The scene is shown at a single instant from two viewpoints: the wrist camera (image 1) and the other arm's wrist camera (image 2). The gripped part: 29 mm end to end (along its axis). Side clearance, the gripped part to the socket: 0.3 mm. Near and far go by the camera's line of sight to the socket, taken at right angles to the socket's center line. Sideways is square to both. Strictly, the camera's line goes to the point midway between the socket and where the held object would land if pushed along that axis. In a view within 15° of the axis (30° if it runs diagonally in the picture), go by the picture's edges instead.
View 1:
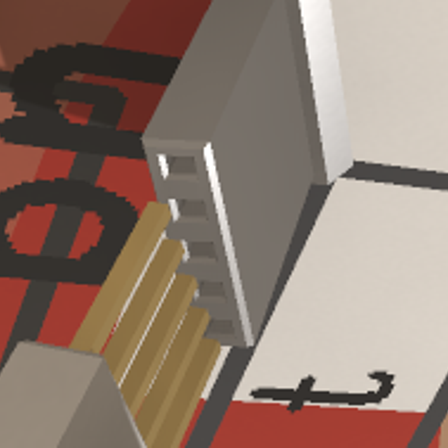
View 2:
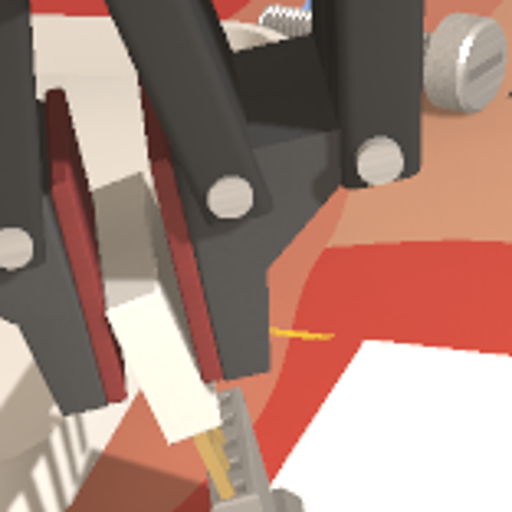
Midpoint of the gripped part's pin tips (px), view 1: (187, 279)
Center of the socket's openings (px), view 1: (198, 252)
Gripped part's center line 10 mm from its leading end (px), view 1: (115, 427)
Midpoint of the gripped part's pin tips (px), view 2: (219, 441)
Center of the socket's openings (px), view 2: (226, 443)
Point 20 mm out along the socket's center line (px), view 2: (180, 291)
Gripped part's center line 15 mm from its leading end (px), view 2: (170, 339)
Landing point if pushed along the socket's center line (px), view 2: (221, 451)
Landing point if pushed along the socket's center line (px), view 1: (194, 263)
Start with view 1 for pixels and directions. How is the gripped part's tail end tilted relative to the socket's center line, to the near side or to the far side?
Far side
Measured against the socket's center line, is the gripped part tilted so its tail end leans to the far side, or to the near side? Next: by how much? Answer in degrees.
7.4° to the far side
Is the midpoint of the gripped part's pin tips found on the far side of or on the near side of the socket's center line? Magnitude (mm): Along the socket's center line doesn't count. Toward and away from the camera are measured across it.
2 mm to the far side
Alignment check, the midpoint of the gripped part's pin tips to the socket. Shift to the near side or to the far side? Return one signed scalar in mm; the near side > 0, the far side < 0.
2
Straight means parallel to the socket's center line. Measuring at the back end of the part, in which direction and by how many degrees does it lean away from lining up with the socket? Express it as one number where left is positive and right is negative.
+3.8°
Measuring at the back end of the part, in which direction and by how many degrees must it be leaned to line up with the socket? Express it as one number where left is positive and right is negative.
-3.8°
